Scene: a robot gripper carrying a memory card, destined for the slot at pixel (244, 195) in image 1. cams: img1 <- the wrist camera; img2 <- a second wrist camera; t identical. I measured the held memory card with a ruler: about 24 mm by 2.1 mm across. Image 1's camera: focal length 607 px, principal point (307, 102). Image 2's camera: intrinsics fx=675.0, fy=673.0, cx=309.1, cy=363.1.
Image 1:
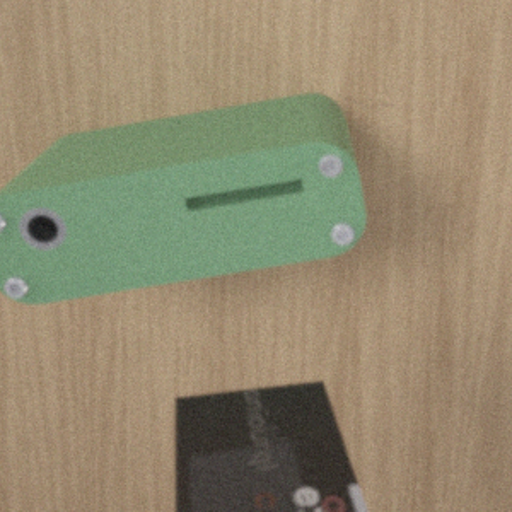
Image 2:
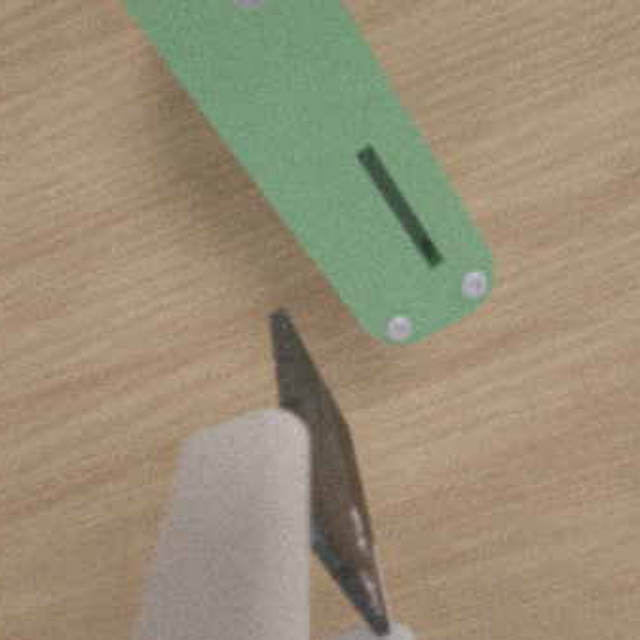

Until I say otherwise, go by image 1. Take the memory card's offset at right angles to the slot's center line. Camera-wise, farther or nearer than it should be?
Farther
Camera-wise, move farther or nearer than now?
Nearer
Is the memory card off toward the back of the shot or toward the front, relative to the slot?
Toward the back
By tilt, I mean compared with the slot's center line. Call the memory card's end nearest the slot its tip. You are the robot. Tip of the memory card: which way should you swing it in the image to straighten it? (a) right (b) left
a
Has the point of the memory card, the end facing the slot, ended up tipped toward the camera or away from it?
Away from it
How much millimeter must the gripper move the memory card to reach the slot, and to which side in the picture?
6 mm to the left
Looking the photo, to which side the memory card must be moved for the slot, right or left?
Left
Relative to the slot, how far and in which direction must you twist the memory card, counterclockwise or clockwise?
Twist it 12° counterclockwise.
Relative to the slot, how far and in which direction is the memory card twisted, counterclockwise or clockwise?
It's twisted 12° clockwise.
